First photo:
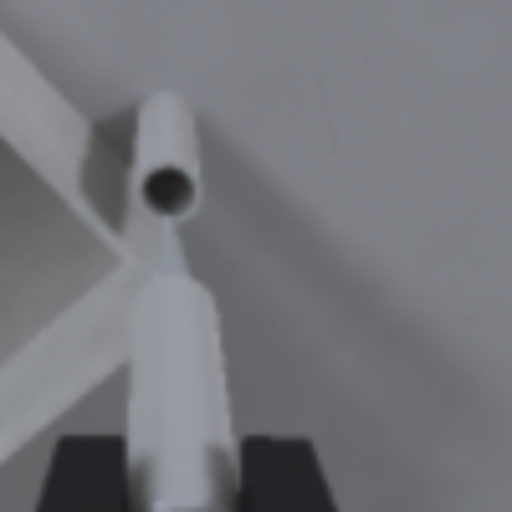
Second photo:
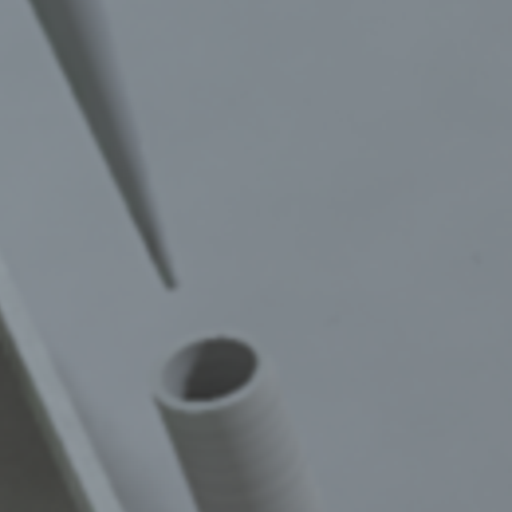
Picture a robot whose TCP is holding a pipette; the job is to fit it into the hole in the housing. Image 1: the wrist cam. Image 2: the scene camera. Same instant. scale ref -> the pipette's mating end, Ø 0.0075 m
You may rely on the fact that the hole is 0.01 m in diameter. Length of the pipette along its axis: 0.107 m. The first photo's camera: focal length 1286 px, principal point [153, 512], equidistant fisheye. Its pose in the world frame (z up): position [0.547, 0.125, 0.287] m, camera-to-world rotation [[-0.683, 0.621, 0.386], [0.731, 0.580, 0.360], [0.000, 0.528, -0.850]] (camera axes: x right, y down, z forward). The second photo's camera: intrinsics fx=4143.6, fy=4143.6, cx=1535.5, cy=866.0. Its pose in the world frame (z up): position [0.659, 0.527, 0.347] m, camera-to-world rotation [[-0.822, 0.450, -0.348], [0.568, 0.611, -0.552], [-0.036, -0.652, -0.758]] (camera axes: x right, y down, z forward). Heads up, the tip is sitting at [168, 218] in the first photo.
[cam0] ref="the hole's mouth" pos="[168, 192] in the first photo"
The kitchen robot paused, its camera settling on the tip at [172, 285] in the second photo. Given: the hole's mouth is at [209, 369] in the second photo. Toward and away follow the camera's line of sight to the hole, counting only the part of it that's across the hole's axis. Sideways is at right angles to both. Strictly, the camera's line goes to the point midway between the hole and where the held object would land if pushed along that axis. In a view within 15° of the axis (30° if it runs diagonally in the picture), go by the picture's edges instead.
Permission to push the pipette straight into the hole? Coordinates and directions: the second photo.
Yes. It's lined up and straight, so slide it straight in.
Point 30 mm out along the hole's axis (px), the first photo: [170, 247]
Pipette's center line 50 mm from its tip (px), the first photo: [174, 330]
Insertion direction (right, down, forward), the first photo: [0.00, -0.53, 0.85]
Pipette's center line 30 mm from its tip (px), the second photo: [85, 51]
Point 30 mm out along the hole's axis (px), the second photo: [125, 145]
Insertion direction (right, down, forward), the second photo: [0.04, 0.65, 0.76]
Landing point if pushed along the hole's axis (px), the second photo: [205, 374]
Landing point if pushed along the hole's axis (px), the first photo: [168, 196]
